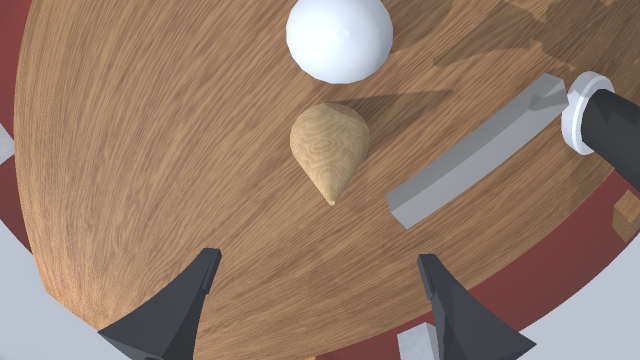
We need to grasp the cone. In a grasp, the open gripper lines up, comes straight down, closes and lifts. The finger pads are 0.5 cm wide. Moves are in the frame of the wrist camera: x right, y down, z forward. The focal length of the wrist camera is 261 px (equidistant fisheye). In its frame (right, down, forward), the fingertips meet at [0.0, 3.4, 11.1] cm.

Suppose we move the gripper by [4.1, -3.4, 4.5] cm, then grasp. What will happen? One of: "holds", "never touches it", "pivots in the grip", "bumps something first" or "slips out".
holds

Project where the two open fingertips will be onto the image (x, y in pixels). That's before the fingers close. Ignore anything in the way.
[312, 178] and [450, 182]
